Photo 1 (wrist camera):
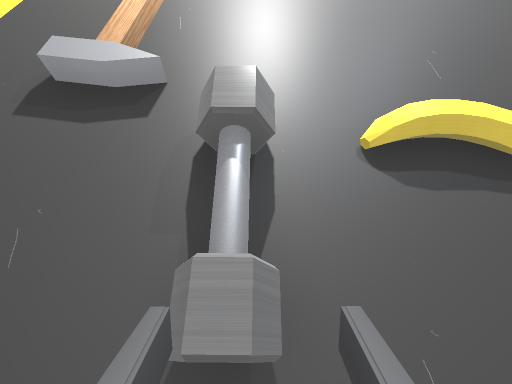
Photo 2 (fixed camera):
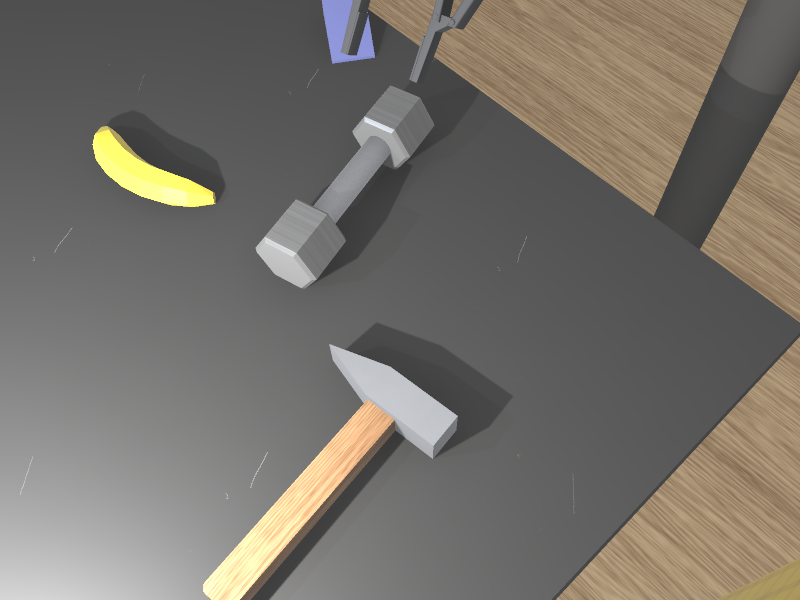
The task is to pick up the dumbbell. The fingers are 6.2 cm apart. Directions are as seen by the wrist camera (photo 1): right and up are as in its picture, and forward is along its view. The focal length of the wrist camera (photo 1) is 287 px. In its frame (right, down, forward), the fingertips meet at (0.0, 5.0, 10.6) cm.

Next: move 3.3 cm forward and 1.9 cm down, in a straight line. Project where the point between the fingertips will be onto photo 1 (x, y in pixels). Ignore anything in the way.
(255, 333)

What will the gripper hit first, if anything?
The dumbbell

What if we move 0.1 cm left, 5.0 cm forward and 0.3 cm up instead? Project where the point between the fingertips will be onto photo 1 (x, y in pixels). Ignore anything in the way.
(253, 279)

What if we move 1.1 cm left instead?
(226, 328)
